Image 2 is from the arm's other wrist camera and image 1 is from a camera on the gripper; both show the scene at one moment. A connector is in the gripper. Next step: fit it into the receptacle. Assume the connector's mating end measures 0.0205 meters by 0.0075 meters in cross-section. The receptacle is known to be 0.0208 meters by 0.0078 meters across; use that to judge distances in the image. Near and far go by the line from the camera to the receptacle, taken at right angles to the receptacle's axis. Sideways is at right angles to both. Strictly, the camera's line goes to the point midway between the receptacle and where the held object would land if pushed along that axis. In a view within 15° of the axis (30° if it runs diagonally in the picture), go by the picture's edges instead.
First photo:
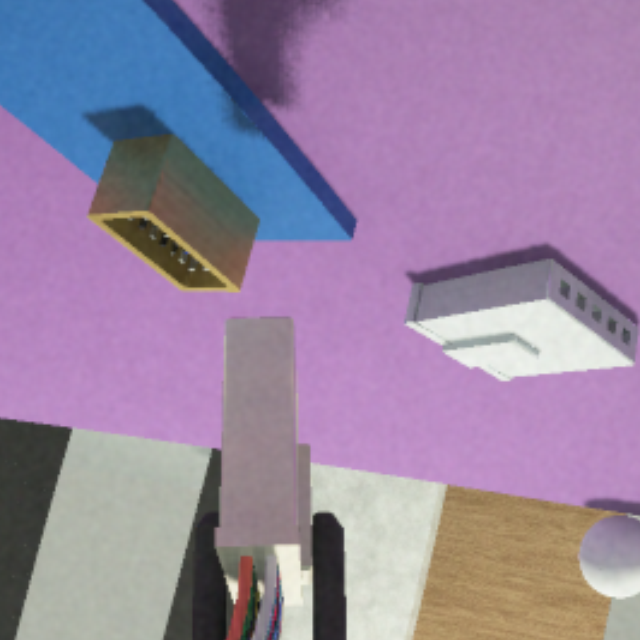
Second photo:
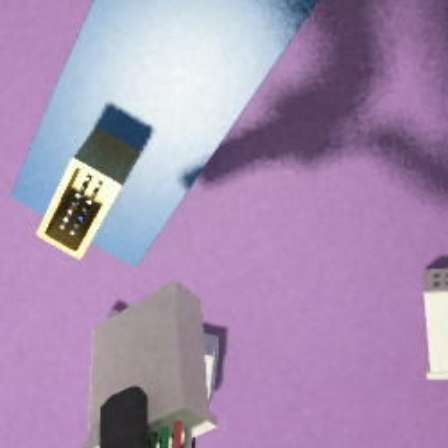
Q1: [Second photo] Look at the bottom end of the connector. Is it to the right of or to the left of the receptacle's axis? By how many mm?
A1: 21 mm right

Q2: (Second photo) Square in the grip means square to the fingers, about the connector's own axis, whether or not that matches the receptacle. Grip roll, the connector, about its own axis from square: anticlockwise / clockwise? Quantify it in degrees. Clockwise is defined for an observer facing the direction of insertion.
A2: 3° anticlockwise

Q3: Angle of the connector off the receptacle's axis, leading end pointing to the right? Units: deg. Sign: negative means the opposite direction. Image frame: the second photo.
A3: -18

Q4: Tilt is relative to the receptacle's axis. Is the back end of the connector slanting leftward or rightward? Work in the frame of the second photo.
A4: It slants rightward.

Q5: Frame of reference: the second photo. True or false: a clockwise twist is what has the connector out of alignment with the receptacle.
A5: True

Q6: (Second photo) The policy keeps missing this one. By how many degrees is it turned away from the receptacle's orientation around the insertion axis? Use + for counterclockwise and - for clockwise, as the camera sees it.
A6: -24°

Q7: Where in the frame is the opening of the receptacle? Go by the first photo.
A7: (166, 254)

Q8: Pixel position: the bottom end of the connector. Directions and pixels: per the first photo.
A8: (264, 362)

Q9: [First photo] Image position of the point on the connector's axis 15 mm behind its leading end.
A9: (263, 479)

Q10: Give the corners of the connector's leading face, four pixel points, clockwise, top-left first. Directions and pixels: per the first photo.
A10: (224, 316), (293, 314), (298, 402), (239, 403)

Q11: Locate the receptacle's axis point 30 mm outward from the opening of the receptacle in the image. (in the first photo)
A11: (104, 464)

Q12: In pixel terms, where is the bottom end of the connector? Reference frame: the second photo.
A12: (145, 313)

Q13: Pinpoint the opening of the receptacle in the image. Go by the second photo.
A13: (76, 211)

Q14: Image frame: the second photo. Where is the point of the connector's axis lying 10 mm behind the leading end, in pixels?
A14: (145, 358)

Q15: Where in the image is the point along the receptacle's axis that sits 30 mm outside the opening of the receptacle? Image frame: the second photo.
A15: (10, 318)

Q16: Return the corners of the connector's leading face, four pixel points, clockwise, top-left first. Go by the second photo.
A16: (91, 327), (175, 278), (202, 299), (118, 345)

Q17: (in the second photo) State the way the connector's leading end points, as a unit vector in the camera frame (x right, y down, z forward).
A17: [-0.02, -0.73, 0.68]

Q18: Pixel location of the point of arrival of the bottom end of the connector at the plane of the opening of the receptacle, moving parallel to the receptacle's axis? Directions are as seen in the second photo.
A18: (169, 259)

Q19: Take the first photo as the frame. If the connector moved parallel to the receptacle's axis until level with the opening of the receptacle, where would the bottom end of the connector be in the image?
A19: (294, 247)
